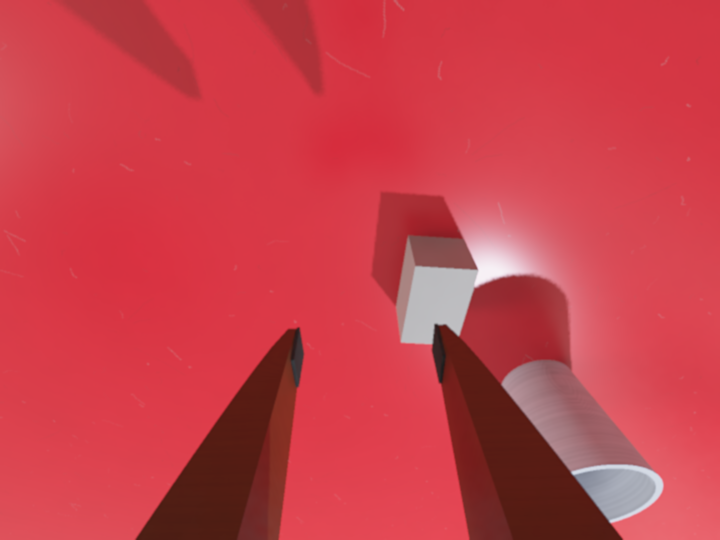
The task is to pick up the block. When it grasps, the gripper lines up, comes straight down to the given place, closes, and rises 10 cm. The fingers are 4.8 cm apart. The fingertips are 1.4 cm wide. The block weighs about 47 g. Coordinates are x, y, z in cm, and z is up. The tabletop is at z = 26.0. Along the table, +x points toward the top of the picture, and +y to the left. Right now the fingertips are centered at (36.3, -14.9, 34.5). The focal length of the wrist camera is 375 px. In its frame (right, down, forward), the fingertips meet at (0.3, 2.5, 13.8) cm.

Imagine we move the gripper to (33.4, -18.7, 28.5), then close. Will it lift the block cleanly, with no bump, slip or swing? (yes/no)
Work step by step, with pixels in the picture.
Open fingertips: (390, 299) and (478, 296)
Their height above the table: 2.5 cm
Way in: clear.
The fingers overlap it by 0.7 cm from their tips.
Width at the pads: 3.2 cm
Once gripped, the pads press on it about 5° from head-on.
Weight: about 47 g
Center of mass: (432, 291), 0.2 cm horizontally from the middle of where it's gripped
The pads can hold that.
Answer: yes
